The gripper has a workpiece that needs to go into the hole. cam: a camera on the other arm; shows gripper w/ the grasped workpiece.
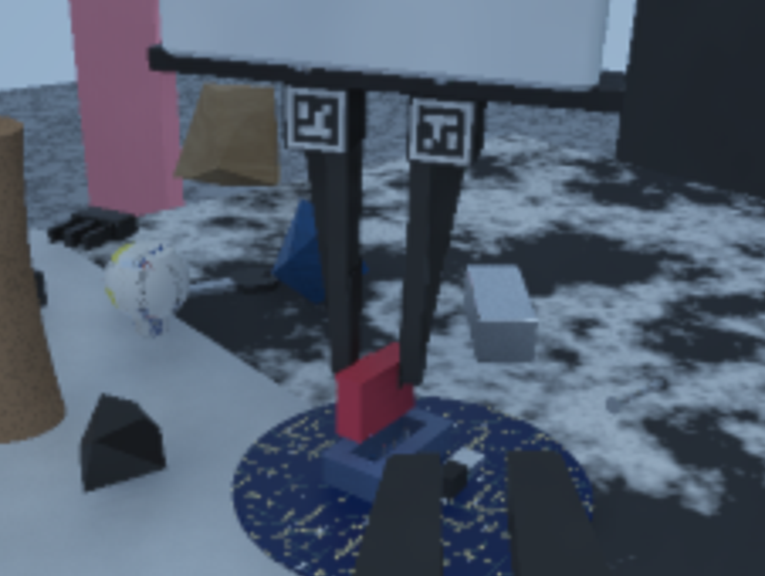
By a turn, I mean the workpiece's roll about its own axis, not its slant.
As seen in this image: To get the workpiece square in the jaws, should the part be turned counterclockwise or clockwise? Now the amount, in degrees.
counterclockwise, 23°
